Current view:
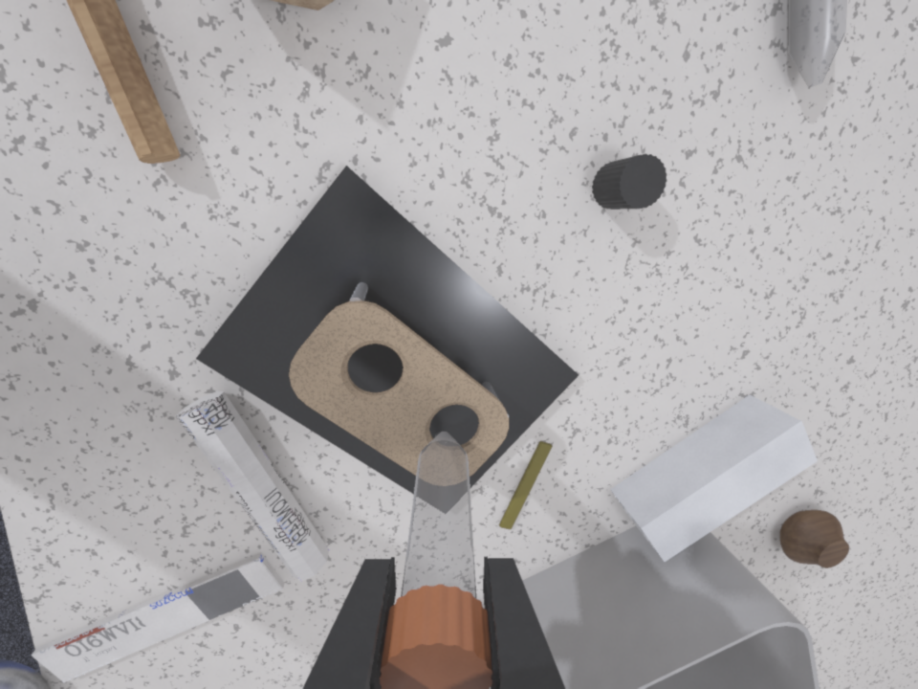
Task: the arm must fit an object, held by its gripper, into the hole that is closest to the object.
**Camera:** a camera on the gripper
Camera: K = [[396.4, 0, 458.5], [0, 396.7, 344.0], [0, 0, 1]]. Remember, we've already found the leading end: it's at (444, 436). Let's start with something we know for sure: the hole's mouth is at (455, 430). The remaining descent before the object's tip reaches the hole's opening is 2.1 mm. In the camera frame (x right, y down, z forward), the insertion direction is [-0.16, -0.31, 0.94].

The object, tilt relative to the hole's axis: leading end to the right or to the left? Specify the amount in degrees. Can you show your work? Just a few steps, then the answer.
Leading end at (444, 436)
50 mm back along its center line: (441, 529)
If it were straight, that would be at (464, 523)
The difference has a component of 24.2 px to the left
At about 3.34 px/mm, that's 24.2 / 3.34 = 7.2 mm
Its back end leans asin(7.2 / 50) = 8° that way, so its leading end points to the right
Answer: 8° right
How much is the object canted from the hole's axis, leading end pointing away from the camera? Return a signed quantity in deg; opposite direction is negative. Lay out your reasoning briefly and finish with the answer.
Leading end at (444, 436)
50 mm back along its center line: (441, 529)
If it were straight, that would be at (464, 523)
The difference has a component of 0.9 px further from the camera
At about 2.63 px/mm, that's 0.9 / 2.63 = 0.3 mm
Its back end leans asin(0.3 / 50) = 0° that way
Answer: 0
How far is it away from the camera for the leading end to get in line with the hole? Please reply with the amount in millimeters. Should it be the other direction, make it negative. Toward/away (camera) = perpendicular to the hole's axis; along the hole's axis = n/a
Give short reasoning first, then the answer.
Leading end at (444, 436), hole at (455, 430)
Gap along the axis ≈ 2.1 mm
Pushed straight in, it lands at (443, 433)
Its miss has a component of 0.3 px further from the camera
Scale that way ≈ 2.05 px/mm
Offset = 0.3 / 2.05 = 0.1 mm
Answer: -0.1
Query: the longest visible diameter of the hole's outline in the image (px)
52
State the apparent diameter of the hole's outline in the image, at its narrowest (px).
45
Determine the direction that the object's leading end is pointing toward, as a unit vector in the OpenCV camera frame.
[-0.02, -0.35, 0.94]
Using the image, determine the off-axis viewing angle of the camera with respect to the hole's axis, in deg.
31
